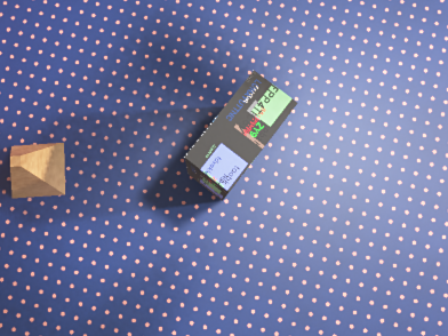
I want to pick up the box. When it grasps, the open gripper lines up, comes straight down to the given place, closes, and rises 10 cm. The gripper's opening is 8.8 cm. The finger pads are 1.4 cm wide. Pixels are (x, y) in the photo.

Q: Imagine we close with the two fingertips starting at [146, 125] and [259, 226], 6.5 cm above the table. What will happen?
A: It's held firmly, and lifts cleanly.
